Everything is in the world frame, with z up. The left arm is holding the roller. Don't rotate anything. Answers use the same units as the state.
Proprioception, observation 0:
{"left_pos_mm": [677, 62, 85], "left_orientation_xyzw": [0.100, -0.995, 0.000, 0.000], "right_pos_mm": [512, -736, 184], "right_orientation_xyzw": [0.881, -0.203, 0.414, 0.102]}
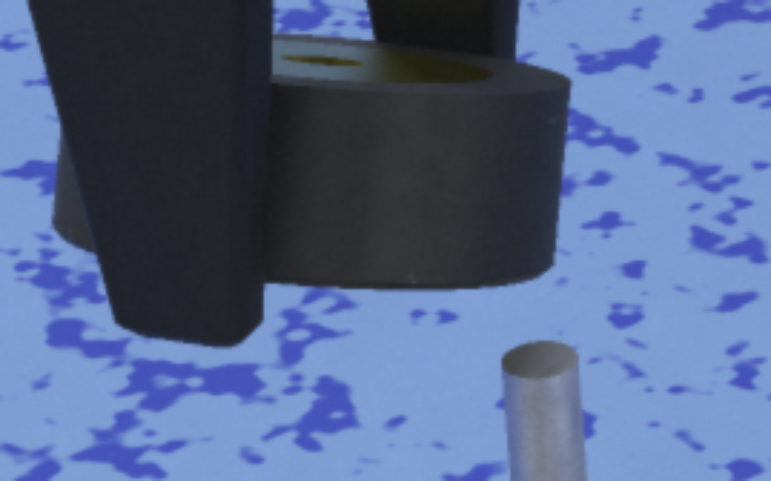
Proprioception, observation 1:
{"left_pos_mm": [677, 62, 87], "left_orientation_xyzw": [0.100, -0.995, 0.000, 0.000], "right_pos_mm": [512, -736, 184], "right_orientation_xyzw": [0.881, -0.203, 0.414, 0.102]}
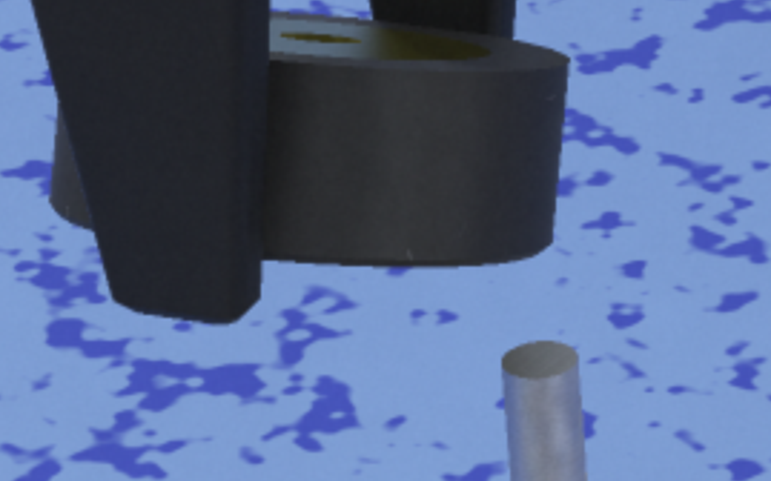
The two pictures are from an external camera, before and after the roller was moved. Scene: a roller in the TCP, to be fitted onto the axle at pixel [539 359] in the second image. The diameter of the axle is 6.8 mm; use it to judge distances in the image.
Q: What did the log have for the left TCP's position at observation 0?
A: [677, 62, 85]

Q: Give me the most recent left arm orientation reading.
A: [0.100, -0.995, 0.000, 0.000]

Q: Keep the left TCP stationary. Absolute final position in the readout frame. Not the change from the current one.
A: [677, 62, 87]
